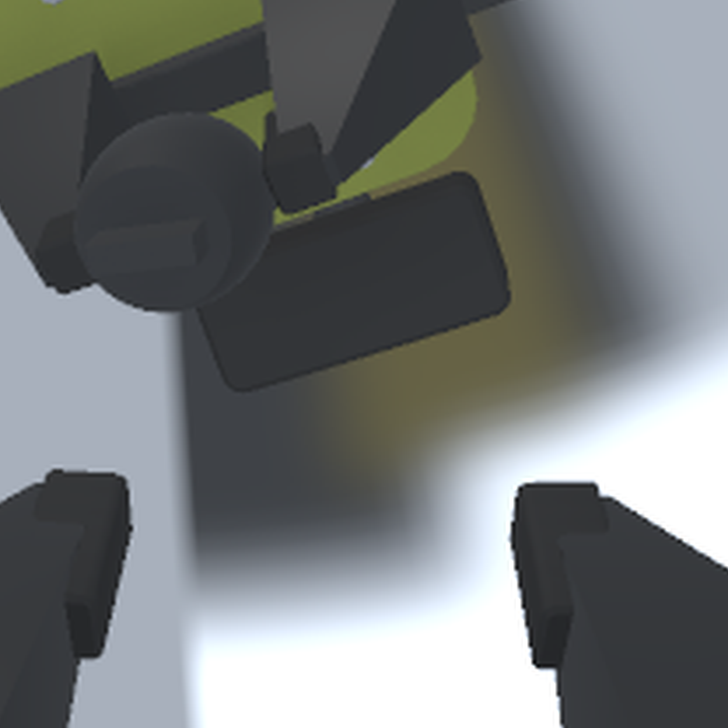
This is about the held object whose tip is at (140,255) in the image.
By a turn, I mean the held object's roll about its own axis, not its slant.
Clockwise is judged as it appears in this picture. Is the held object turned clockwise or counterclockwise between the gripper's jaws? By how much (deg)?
clockwise, 12 degrees
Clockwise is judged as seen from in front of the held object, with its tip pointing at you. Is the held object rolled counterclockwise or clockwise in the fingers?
clockwise
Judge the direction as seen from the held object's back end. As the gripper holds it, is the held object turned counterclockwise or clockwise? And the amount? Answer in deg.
counterclockwise, 12 degrees
